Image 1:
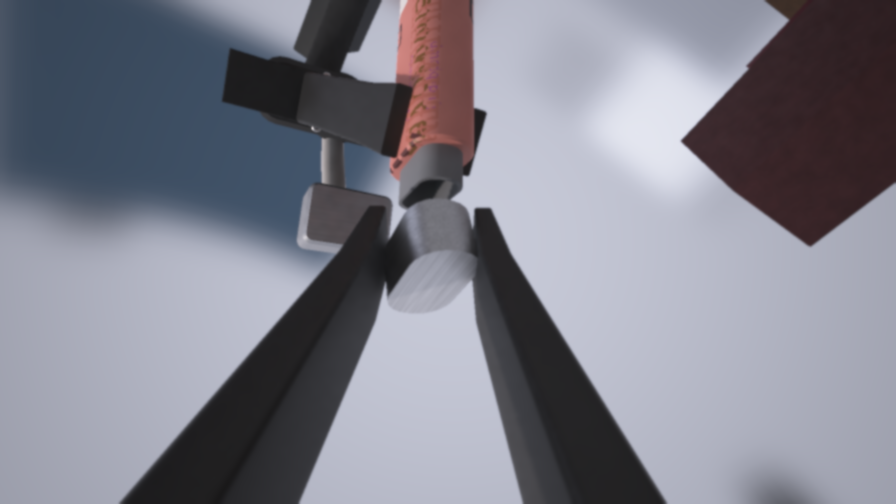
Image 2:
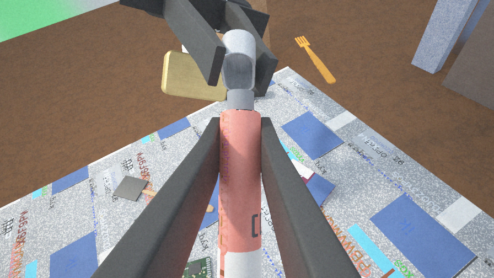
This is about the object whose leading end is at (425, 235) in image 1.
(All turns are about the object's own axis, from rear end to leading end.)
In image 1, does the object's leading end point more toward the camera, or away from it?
Away

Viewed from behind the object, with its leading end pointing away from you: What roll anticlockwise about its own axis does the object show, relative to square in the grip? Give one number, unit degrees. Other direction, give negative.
-25

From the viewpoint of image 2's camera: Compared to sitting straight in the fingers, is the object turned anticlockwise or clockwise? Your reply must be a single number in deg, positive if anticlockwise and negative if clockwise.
25

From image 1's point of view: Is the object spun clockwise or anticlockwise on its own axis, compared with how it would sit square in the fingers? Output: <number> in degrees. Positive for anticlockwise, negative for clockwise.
-25
